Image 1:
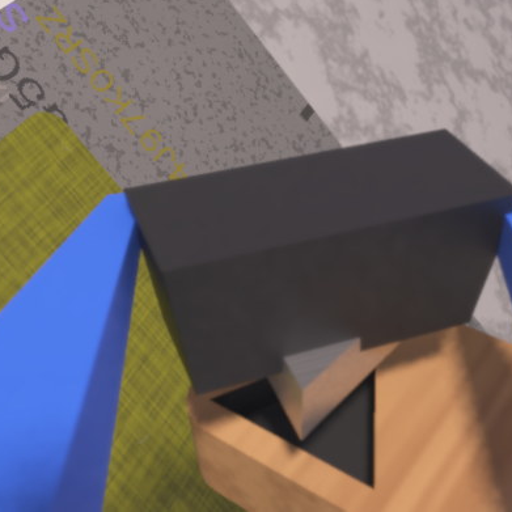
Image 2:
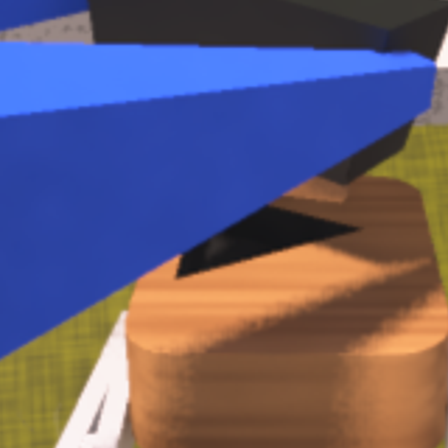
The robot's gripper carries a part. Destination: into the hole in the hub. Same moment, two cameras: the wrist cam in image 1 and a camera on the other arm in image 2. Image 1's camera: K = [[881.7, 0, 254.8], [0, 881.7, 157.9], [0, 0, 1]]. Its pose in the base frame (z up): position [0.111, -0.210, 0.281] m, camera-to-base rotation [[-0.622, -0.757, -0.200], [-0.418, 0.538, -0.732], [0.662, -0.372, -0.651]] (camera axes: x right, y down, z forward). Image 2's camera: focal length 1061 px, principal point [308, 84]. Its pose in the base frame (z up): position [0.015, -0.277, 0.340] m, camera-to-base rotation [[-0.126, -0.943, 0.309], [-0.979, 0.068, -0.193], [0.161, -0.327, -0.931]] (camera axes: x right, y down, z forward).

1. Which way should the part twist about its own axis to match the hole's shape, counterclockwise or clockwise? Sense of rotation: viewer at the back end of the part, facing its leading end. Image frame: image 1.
counterclockwise
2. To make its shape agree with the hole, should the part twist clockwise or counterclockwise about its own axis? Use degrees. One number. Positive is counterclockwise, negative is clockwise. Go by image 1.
+32
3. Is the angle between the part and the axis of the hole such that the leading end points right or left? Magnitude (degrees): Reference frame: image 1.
left, 5 degrees
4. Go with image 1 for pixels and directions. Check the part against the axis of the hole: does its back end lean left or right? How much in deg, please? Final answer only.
right, 5 degrees
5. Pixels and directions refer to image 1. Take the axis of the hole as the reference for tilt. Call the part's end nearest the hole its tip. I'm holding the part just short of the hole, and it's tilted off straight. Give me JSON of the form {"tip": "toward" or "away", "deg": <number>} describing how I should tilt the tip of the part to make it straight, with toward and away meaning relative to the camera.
{"tip": "away", "deg": 4}
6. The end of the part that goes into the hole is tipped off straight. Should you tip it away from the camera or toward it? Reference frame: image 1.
away
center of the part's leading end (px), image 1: [314, 356]
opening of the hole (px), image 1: [318, 402]
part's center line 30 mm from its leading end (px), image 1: [321, 193]
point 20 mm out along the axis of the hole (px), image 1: [311, 312]
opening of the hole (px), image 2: [246, 229]
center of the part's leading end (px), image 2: [244, 165]
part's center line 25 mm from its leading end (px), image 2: [260, 6]
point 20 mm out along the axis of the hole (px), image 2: [243, 106]
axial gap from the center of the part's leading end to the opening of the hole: 10.7 mm
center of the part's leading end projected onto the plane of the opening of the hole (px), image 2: [246, 229]
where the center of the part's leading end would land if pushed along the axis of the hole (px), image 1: [318, 402]
